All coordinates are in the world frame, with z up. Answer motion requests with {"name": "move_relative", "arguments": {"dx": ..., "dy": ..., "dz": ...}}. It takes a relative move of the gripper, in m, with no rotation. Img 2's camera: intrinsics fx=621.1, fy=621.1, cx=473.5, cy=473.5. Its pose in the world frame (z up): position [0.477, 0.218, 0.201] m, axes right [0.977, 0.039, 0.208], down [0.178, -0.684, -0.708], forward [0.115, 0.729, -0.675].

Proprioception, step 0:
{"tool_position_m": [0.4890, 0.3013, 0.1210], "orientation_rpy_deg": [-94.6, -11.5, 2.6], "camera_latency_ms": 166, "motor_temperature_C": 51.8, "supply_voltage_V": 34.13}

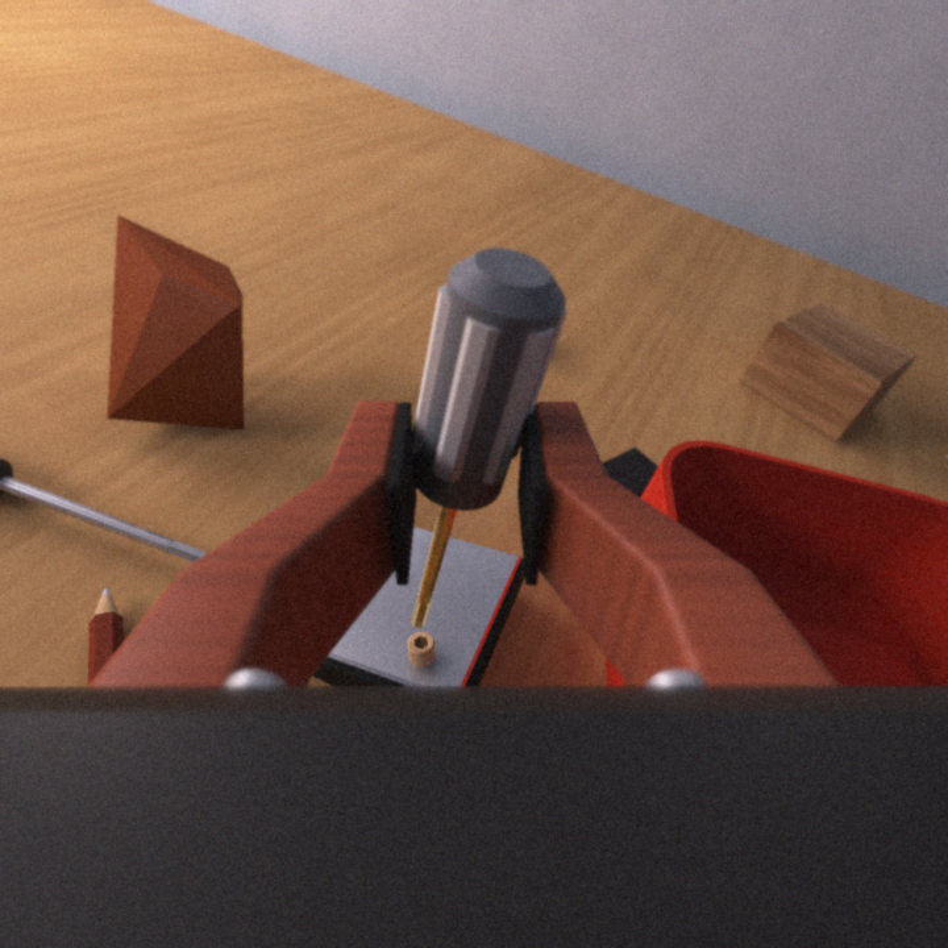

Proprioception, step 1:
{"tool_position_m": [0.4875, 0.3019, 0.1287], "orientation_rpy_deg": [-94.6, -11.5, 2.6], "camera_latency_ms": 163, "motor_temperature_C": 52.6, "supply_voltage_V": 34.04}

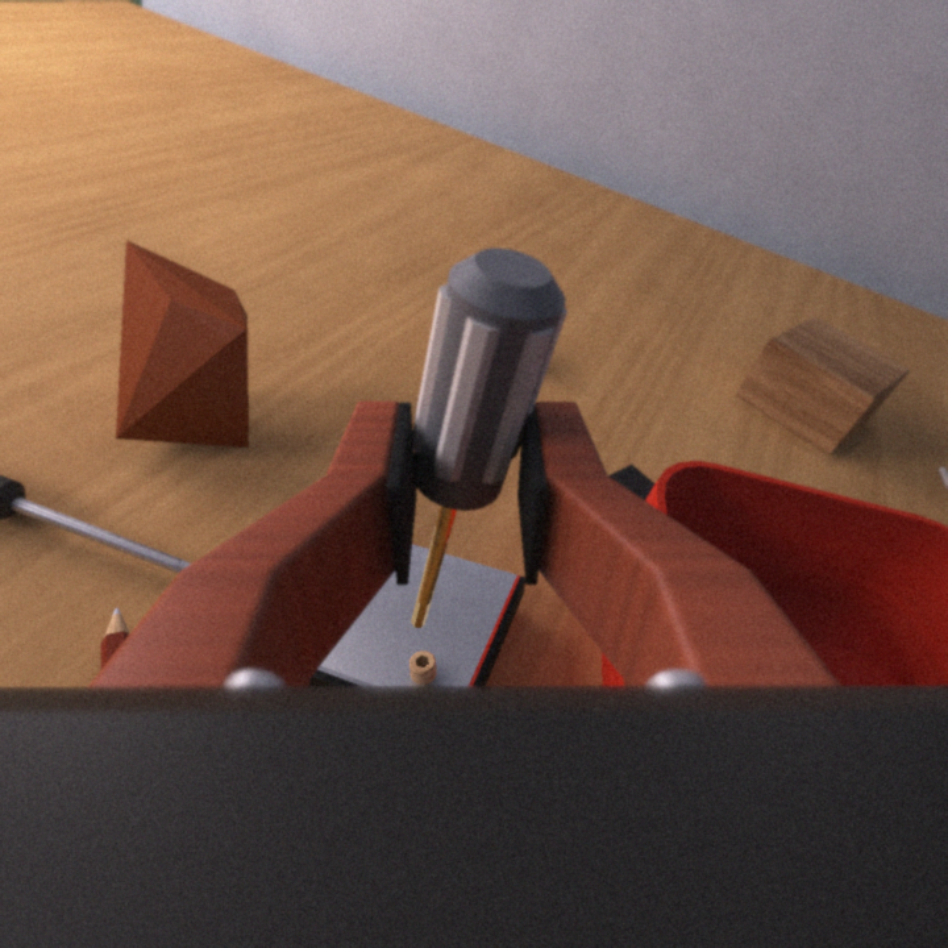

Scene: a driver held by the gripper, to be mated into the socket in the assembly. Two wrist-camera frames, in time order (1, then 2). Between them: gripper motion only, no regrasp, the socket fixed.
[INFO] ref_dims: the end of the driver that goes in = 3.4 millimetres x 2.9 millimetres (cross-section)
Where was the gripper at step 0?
[0.4890, 0.3013, 0.1210]
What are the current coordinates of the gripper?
[0.4875, 0.3019, 0.1287]
